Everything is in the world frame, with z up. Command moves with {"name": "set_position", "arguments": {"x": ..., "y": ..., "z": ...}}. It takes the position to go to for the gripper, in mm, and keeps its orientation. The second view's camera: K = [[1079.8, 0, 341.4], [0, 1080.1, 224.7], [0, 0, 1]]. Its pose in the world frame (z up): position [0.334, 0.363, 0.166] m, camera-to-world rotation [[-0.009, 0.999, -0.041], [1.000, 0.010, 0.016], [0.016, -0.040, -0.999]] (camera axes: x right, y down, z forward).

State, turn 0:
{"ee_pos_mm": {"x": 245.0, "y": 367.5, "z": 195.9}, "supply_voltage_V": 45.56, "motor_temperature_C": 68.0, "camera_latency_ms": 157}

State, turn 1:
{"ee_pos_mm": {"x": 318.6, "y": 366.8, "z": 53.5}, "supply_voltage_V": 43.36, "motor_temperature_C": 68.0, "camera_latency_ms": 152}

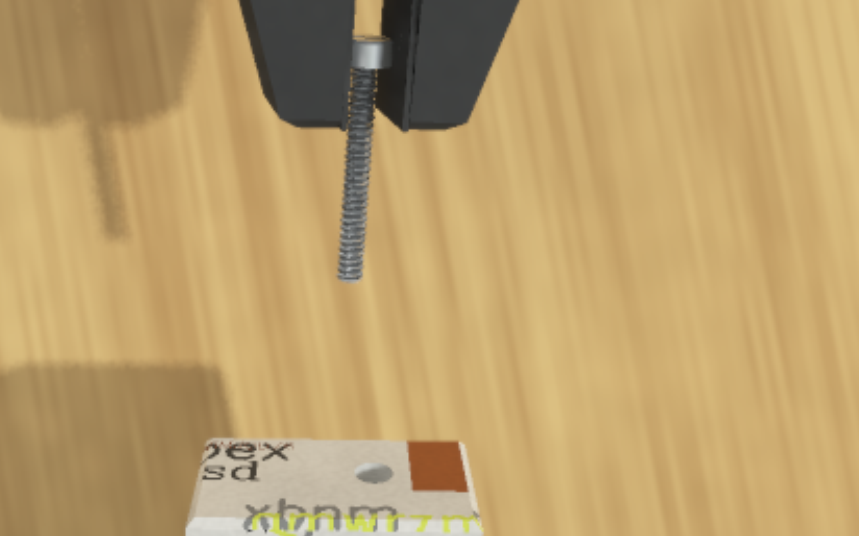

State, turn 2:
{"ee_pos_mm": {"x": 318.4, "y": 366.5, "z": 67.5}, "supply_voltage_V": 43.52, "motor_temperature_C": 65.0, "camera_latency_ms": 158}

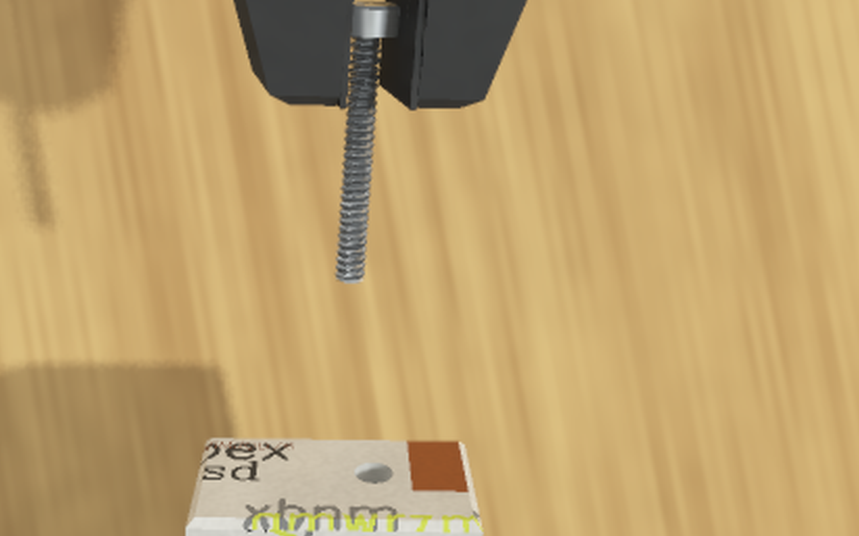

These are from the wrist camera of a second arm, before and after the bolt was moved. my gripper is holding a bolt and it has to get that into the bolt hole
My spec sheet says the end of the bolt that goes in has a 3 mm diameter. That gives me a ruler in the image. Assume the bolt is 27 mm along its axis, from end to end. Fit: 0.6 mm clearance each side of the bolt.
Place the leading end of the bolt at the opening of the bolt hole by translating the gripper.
{"name": "set_position", "arguments": {"x": 339.0, "y": 369.5, "z": 57.3}}
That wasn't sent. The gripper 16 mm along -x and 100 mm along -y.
{"name": "set_position", "arguments": {"x": 302.4, "y": 266.5, "z": 67.5}}
